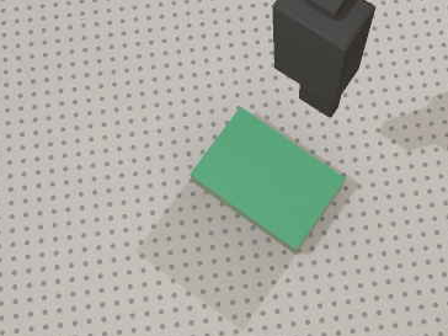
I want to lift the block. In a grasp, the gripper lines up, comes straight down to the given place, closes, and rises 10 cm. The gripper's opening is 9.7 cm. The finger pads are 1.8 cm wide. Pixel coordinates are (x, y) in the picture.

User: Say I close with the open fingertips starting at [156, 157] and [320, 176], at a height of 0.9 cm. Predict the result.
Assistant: A finger hits the block on the way in.
